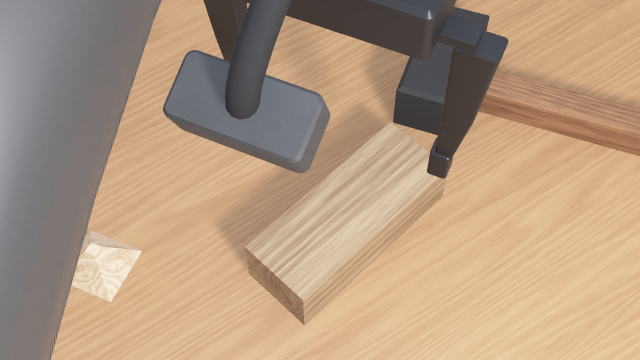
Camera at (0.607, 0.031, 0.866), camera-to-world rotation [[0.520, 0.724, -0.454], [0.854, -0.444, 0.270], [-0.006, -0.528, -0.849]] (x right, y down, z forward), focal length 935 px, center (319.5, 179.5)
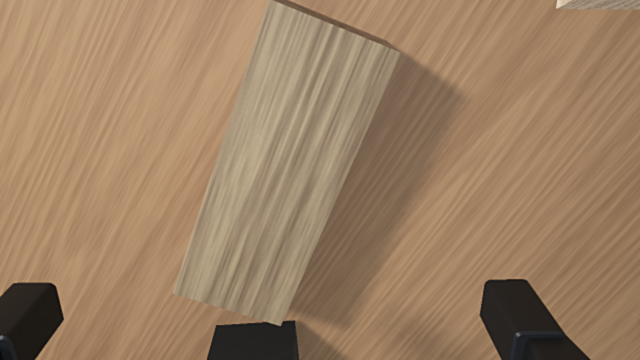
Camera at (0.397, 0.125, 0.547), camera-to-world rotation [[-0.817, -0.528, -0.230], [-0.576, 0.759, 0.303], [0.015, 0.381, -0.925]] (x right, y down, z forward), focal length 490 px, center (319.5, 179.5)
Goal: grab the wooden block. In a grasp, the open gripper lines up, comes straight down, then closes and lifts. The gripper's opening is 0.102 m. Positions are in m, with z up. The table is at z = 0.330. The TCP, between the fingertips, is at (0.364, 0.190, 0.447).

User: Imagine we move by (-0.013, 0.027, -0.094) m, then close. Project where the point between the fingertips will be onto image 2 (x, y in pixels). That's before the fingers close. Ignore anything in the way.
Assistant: (279, 226)

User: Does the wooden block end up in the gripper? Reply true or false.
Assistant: true
